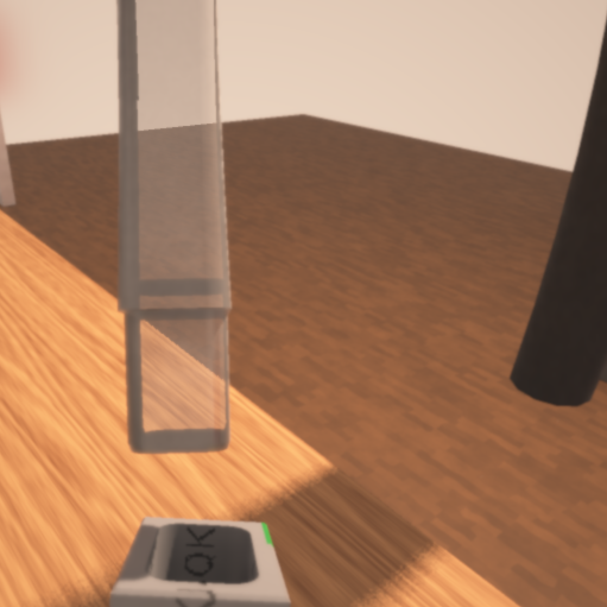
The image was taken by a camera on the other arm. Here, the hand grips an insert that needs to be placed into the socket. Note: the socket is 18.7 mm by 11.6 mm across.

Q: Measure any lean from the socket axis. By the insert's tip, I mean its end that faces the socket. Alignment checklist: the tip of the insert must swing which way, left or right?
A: left
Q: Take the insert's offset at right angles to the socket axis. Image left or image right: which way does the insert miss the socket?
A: Image left
